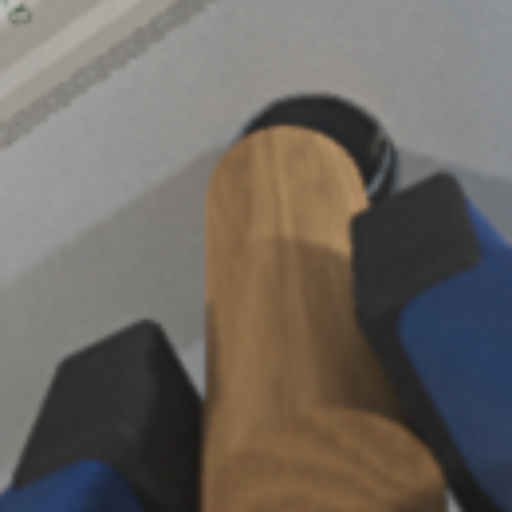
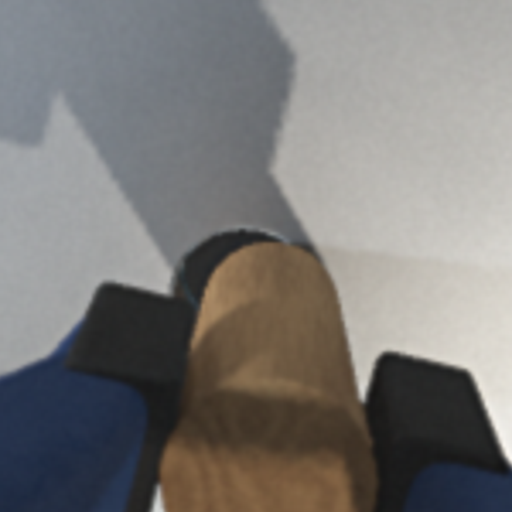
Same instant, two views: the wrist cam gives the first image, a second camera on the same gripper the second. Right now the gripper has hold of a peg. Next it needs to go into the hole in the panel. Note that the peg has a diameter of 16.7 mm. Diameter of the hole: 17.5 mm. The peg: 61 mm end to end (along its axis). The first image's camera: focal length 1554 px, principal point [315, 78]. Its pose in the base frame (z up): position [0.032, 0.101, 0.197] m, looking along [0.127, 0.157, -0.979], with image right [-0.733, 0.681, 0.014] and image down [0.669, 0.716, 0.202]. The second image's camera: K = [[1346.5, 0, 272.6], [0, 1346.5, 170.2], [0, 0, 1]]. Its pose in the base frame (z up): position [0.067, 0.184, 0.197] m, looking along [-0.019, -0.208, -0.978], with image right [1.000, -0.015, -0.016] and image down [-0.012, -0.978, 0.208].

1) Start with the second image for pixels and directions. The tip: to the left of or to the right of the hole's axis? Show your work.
Tip at [271, 309], hole at [243, 299]
Gap along the axis ≈ 2.7 mm
Pushed straight in, it lands at [271, 303]
Its miss has a component of 28.3 px right
Scale that way ≈ 8.07 px/mm
Offset = 28.3 / 8.07 = 3.5 mm
=> right
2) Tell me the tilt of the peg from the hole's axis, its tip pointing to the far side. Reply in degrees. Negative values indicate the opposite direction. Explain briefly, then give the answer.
If it were straight, the peg would be seen about 18° from end-on
It's seen about 13° from end-on
Its tail end leans 18 - 13 = 5° to the near side, so its tip points to the far side
=> +5
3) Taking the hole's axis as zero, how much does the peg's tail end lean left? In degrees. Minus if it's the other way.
0
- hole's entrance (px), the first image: [312, 177]
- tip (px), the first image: [285, 202]
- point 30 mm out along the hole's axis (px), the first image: [316, 267]
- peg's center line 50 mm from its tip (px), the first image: [316, 439]
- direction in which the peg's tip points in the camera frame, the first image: [-0.06, -0.28, 0.96]
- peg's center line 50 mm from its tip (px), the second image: [269, 439]
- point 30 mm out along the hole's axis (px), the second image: [232, 387]
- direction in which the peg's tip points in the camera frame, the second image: [0.00, -0.12, 0.99]
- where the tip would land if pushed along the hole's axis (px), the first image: [285, 195]
